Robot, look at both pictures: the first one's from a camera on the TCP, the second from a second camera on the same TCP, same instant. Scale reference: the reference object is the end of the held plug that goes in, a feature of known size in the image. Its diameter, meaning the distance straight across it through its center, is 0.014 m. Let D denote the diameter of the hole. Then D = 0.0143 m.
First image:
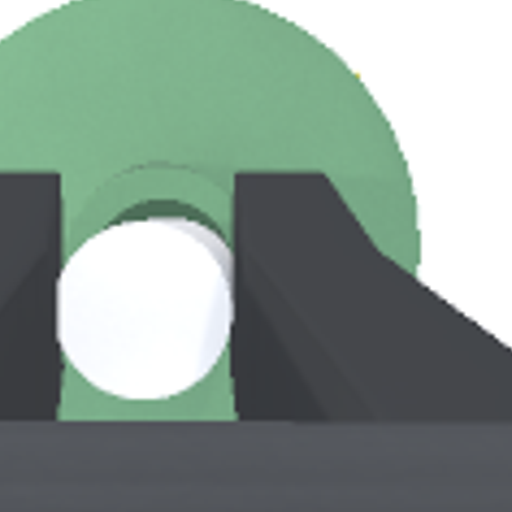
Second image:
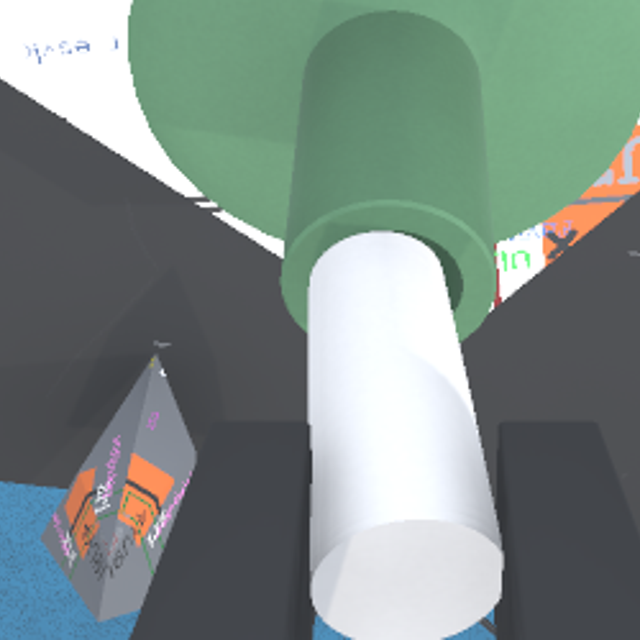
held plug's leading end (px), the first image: [173, 282]
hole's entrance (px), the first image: [162, 270]
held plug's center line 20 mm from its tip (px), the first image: [156, 298]
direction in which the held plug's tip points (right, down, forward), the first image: [0.09, -0.08, 0.99]
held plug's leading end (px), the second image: [376, 283]
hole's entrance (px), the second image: [388, 286]
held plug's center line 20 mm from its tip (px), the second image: [394, 450]
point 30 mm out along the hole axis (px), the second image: [385, 556]
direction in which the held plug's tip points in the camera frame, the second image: [-0.09, -0.51, 0.85]
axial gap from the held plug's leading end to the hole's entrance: 0.8 mm
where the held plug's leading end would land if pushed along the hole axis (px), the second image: [376, 277]
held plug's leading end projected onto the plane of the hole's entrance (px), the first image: [173, 281]
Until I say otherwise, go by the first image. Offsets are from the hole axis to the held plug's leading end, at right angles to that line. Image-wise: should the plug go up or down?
Up
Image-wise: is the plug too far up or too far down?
Too far down
